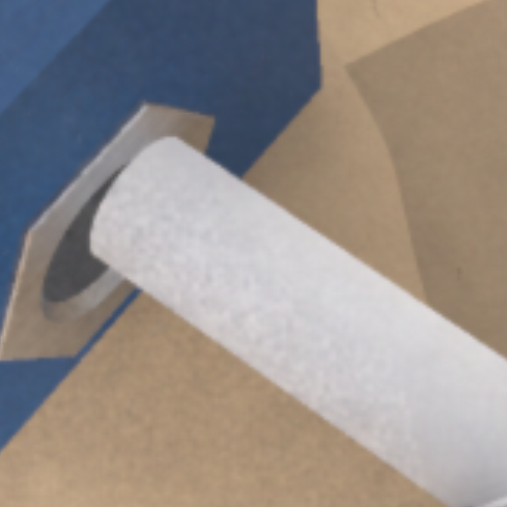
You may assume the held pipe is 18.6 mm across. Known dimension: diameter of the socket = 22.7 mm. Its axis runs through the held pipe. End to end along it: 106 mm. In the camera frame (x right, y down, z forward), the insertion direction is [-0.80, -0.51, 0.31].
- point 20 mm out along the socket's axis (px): (229, 321)

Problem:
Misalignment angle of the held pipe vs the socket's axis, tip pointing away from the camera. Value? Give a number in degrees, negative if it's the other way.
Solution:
0
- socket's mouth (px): (110, 237)
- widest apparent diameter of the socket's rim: 175 px
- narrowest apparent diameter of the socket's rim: 65 px

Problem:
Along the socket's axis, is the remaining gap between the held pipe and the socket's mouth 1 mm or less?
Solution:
yes
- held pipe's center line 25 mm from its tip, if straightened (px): (288, 302)
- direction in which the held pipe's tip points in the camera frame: [-0.80, -0.51, 0.31]
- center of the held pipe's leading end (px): (137, 197)
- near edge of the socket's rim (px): (81, 218)
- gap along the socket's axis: 0.2 mm
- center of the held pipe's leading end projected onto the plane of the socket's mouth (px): (136, 196)
